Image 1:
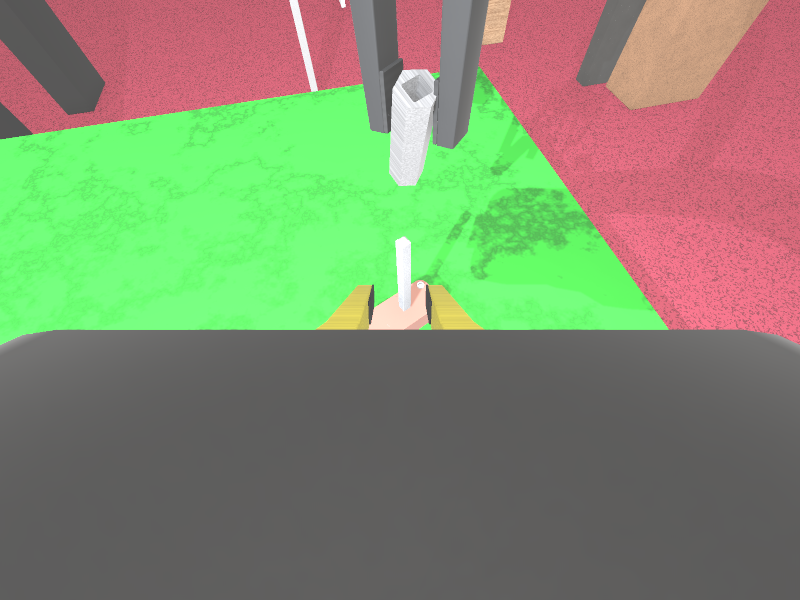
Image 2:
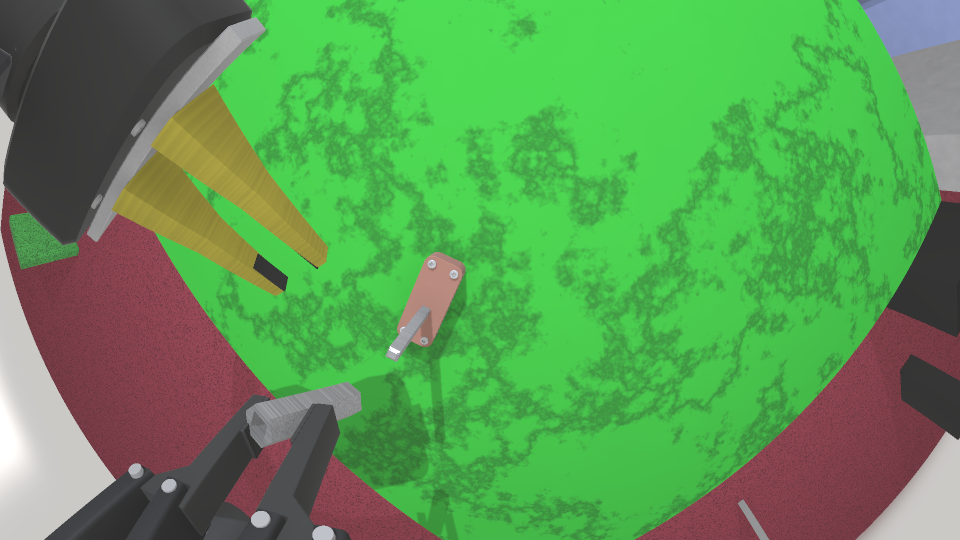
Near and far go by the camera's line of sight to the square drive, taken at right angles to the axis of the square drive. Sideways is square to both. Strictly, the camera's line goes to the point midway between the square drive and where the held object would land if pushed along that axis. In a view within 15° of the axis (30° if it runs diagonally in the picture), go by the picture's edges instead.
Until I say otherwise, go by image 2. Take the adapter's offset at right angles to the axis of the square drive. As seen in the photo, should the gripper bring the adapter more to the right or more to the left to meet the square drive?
It should bring it more to the right.
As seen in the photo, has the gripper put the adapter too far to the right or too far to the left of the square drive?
It has put it too far to the left.
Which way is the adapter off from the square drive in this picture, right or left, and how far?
Left, 3.5 mm
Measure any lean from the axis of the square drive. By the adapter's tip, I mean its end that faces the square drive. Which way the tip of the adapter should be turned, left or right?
It should be turned to the left.
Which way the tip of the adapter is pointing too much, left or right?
It points too much to the right.
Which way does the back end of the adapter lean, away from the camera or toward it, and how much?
Toward the camera, 4 degrees.
